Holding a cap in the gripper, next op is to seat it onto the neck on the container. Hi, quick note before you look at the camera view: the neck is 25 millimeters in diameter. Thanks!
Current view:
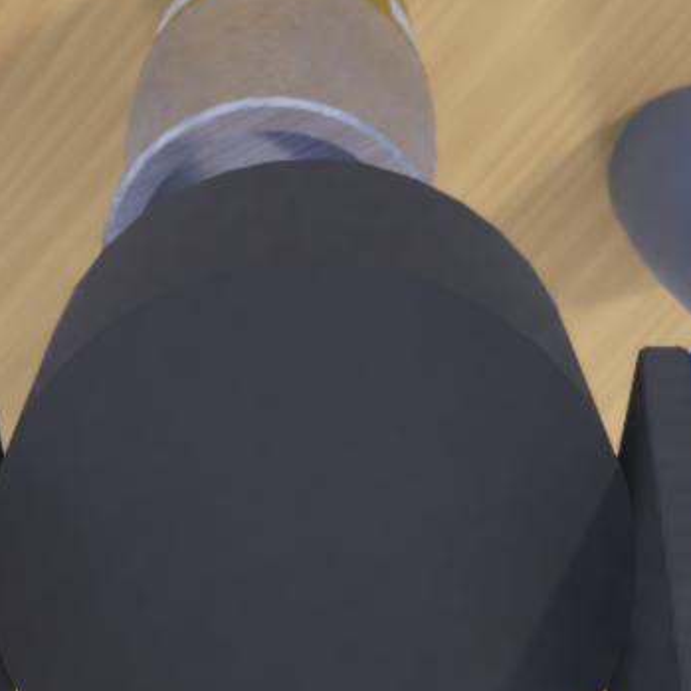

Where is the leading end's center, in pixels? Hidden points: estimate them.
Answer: [310, 424]
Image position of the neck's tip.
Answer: [273, 272]
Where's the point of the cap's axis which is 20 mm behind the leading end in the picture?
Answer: [310, 573]
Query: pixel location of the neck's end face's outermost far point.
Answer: [268, 429]
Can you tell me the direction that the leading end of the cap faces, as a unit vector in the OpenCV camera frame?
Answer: [0.00, -0.35, 0.94]
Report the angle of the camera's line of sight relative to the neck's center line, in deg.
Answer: 16°
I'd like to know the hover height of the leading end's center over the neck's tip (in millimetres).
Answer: 36.6 mm
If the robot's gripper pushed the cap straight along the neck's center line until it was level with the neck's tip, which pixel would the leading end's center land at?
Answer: [310, 250]
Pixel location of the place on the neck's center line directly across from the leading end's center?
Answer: [262, 451]
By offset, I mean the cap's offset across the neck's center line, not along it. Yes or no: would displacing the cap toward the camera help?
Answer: No
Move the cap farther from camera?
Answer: Yes
